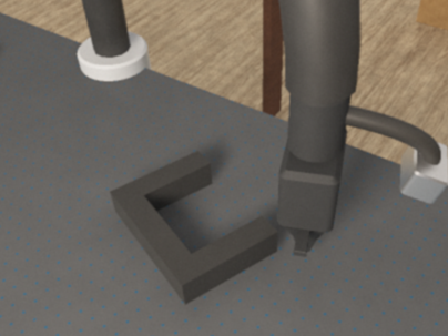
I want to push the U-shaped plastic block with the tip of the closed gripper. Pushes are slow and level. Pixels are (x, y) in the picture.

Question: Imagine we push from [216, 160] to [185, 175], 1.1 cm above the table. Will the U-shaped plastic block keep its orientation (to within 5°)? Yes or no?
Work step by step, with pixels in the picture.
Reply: In the picture, it goes mostly left.
The center of mass is at [181, 226].
The push's line passes above the center of mass.
Pushing left, above the center of mass, turns it counterclockwise.
Answer: No
